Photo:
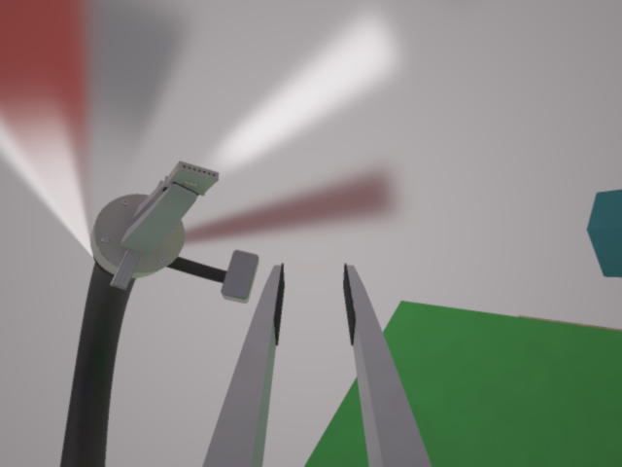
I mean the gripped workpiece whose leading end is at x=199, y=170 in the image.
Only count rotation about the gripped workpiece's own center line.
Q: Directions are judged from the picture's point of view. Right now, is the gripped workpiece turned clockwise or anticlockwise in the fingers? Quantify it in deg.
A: 14 deg anticlockwise
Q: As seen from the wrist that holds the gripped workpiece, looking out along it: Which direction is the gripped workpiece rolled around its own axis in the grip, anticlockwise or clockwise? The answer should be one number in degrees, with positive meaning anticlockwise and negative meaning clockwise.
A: -14
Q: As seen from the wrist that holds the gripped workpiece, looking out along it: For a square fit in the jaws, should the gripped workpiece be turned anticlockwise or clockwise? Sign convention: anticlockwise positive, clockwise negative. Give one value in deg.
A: 14
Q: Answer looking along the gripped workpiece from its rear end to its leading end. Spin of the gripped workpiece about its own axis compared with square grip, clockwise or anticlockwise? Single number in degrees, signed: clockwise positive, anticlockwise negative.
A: 14
